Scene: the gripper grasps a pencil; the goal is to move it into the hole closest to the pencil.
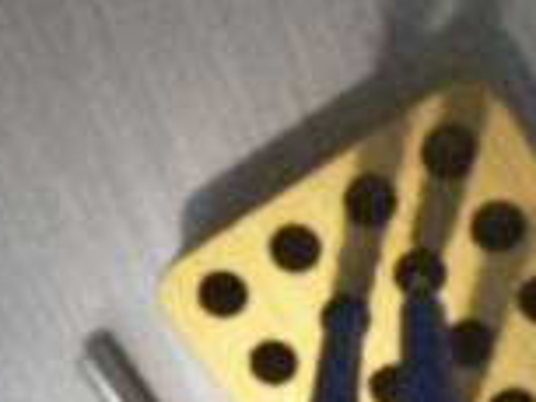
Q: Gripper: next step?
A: It's lined up and straight, so guide it straight in.
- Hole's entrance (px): [419, 274]
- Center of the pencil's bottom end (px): [419, 277]
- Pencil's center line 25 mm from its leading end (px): [422, 318]
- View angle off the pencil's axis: 19°
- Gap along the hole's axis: 0.0 cm
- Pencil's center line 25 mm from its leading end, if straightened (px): [422, 318]
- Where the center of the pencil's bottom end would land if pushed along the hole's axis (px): [419, 277]
